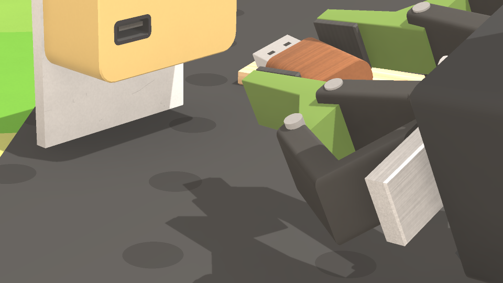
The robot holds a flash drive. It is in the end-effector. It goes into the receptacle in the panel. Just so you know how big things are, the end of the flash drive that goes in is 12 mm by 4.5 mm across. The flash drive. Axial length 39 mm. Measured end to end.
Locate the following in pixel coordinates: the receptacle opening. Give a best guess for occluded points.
(132, 29)
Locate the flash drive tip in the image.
(272, 50)
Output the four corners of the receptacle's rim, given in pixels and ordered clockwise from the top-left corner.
(116, 25), (148, 17), (148, 34), (117, 41)
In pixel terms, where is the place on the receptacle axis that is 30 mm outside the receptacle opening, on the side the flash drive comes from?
(204, 50)
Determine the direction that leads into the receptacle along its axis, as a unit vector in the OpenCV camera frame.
[-0.74, -0.25, 0.62]
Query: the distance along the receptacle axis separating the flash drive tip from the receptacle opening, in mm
46.3
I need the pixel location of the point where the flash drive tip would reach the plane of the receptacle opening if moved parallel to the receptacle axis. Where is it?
(157, 19)
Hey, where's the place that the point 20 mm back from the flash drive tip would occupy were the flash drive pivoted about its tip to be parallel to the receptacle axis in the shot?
(327, 66)
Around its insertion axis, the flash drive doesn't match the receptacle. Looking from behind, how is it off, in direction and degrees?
Counter-clockwise by 21°
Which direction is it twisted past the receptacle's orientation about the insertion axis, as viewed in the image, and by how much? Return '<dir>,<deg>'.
counterclockwise,21
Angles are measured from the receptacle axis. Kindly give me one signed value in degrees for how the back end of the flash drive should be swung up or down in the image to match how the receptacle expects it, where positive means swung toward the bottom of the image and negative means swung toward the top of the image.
-6°
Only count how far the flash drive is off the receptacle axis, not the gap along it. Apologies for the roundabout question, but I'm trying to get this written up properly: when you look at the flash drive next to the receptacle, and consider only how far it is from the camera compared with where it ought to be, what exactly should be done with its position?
Move it closer to the camera
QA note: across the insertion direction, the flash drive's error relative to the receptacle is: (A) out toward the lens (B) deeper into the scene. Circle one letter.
B
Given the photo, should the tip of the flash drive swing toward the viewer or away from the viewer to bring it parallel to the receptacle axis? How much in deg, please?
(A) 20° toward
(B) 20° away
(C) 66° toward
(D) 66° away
A
